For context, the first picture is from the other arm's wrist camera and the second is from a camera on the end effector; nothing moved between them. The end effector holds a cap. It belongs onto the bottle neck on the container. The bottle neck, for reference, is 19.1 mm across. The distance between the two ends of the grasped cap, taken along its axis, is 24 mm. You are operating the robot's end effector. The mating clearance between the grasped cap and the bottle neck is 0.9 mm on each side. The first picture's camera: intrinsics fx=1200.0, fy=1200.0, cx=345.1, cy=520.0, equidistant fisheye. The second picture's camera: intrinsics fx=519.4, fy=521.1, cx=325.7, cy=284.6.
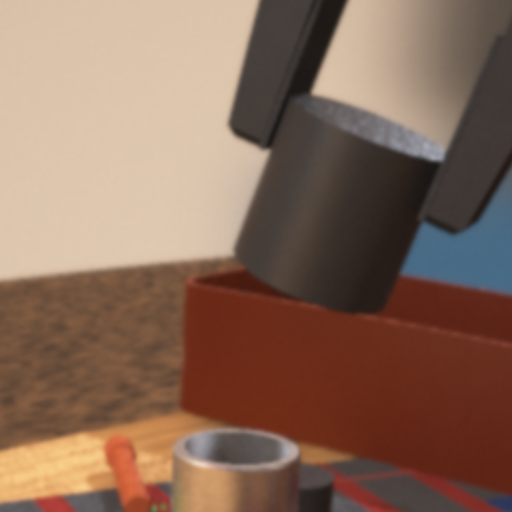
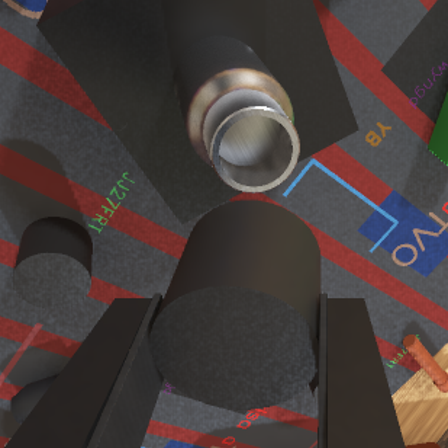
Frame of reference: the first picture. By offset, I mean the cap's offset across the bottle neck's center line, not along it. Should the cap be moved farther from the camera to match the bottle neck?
No
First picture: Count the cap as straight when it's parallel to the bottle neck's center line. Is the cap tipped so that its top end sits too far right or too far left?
right
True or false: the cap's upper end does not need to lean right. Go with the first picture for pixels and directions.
true
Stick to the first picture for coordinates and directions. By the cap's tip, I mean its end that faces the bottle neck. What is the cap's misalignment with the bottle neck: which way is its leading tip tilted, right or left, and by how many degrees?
Left, 16 degrees
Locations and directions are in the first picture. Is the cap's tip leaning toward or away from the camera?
It's leaning away from the camera.
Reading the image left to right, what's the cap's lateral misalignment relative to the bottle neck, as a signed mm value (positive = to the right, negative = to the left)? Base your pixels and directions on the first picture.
+9.0 mm
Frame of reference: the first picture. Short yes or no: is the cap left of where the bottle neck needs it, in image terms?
No
